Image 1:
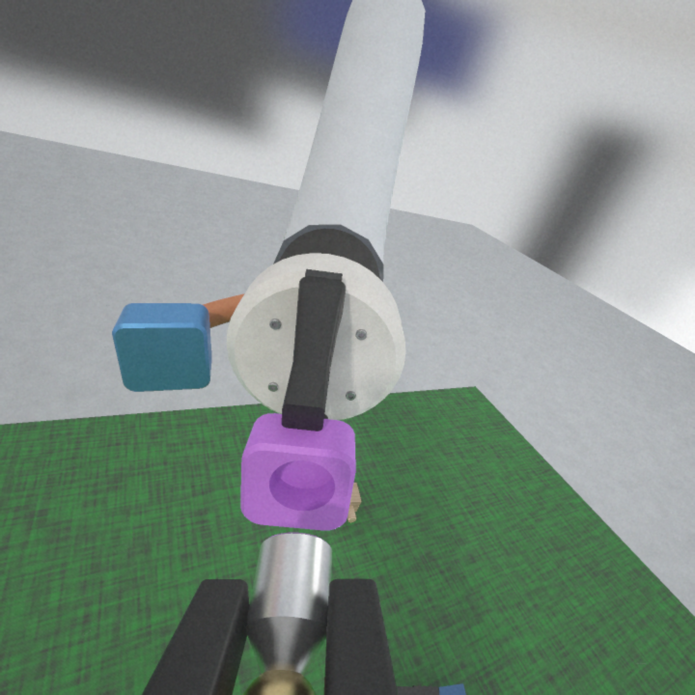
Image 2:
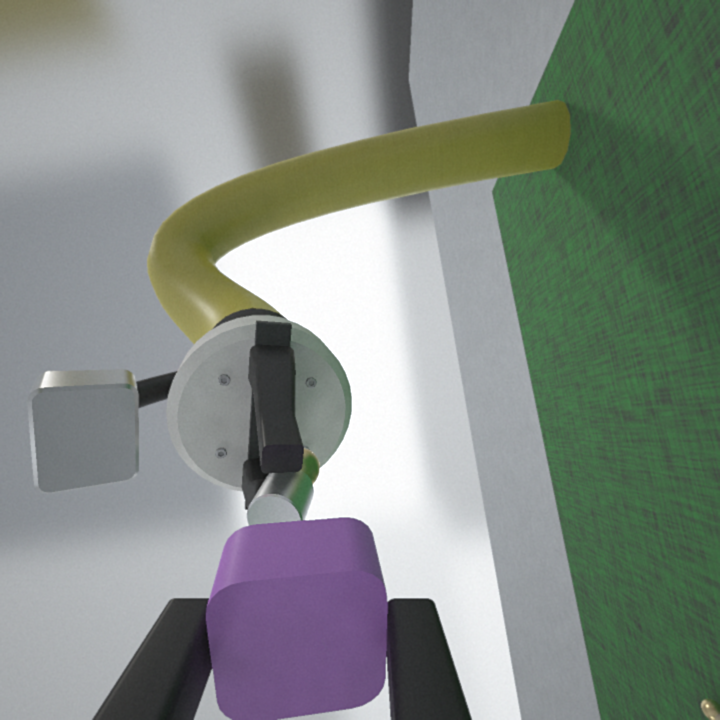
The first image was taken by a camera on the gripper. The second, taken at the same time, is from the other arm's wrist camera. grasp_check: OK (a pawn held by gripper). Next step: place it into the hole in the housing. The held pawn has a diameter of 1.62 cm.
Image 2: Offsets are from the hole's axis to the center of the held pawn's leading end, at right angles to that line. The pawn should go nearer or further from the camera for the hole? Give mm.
Nearer, 1.6 mm.
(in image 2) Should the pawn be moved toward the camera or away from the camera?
toward the camera
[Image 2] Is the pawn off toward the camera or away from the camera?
away from the camera
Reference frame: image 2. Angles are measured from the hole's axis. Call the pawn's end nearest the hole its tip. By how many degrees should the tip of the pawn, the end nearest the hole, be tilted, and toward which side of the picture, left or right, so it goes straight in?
13° to the right
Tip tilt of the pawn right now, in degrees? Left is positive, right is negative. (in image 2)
+13°
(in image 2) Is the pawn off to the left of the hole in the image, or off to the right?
It's off to the left.
